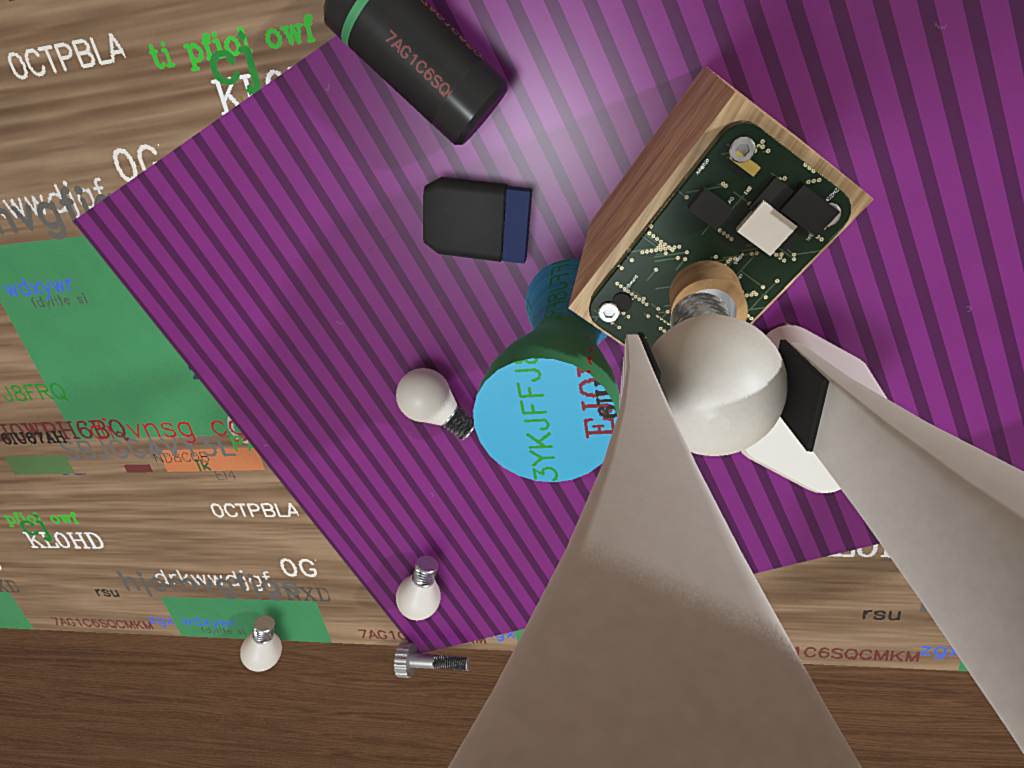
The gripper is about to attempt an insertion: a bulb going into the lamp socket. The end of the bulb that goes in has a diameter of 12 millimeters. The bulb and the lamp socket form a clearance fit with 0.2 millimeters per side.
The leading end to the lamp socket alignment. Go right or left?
right
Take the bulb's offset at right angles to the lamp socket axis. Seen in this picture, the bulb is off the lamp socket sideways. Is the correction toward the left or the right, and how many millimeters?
Toward the right, 2.1 mm
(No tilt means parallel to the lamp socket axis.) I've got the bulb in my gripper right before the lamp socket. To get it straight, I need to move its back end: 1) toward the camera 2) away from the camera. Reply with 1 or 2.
1
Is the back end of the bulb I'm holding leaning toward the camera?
No.
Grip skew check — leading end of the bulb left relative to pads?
no
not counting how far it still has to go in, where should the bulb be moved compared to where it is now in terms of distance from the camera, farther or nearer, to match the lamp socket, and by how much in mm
farther, 8.2 mm
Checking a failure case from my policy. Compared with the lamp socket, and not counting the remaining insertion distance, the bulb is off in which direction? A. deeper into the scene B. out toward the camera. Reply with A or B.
B
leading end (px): (699, 318)
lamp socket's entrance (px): (708, 313)
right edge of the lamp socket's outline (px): (736, 308)
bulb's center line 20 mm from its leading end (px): (708, 366)
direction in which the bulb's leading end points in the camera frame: [0.16, -0.52, 0.84]
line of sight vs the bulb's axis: 26°
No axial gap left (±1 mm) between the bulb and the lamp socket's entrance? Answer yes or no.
no
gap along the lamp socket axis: 19.8 mm
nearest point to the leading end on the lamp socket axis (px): (716, 351)
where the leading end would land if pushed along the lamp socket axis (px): (693, 283)
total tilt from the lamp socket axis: 2°
